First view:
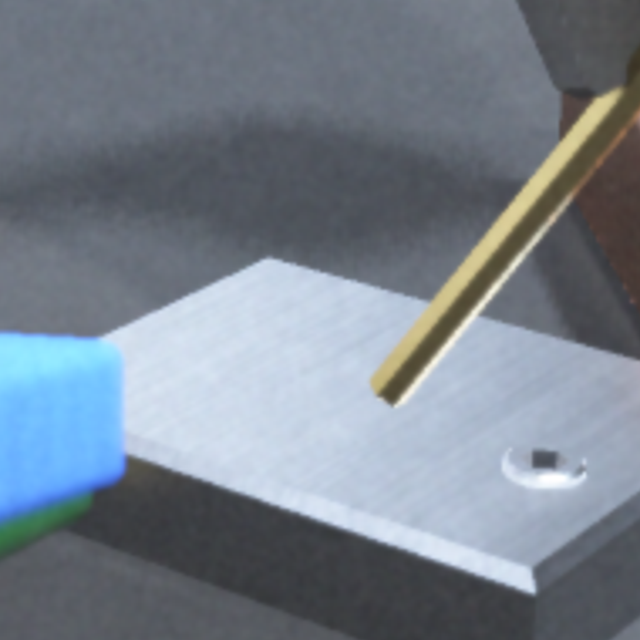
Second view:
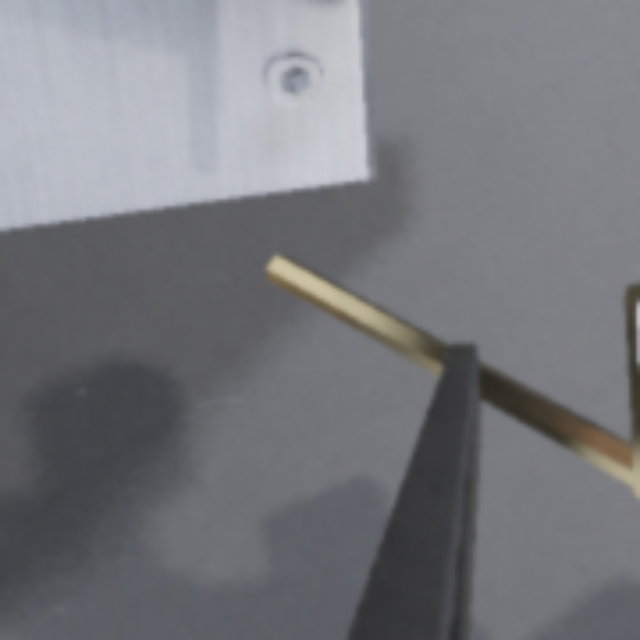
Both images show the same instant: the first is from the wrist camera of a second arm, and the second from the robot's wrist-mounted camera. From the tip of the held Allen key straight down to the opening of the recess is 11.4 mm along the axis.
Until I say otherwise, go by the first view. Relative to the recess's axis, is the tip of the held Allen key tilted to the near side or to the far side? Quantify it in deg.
far side, 12°
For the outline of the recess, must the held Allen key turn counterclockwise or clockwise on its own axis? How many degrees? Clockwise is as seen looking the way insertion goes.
Hard to tell from this view: probably between 16° clockwise and 17° counterclockwise. I'd look again from closer, or from another side.
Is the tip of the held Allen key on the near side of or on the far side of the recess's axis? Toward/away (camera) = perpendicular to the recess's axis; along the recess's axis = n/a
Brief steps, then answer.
The first view: tip at (385, 392), recess at (544, 459)
The second view: tip at (277, 268), recess at (294, 80)
Let g be the gap along the axis, d the offset away from the first view's camera, and s the offset to the right in the first view
s ≈ -13.3 mm
In the first view it looks 4.3 mm out along the axis: 0.91 g + 0.42 d + 0.01 s = 4.3
In the second view it looks 21.7 mm out along the axis: 0.5 g - 0.78 d - 0.38 s = 21.7
Solving: g = 11.4 mm, d = -14.1 mm
So: near side
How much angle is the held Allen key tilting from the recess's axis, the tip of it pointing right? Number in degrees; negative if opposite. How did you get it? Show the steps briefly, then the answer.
Tip at (385, 392)
30 mm back along its center line: (602, 126)
If it were straight, that would be at (397, 32)
The difference has a component of 208.9 px right
At about 13.28 px/mm, that's 208.9 / 13.28 = 15.7 mm
Its back end leans asin(15.7 / 30) = 32° that way, so its tip points left
So: -32
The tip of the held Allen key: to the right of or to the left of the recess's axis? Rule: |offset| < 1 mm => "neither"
left
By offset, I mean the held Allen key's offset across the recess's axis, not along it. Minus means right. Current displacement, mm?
13.3 mm
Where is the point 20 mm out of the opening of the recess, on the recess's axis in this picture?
(555, 239)
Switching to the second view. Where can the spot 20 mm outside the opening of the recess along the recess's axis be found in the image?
(310, 170)
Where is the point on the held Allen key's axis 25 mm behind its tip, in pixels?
(418, 346)
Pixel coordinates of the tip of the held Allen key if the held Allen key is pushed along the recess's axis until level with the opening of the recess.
(270, 213)
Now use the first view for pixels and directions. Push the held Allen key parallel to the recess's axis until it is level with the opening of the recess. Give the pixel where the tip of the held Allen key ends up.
(380, 522)
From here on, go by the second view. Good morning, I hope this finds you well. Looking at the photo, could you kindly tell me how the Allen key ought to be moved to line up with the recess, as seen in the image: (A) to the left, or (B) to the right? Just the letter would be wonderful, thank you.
B
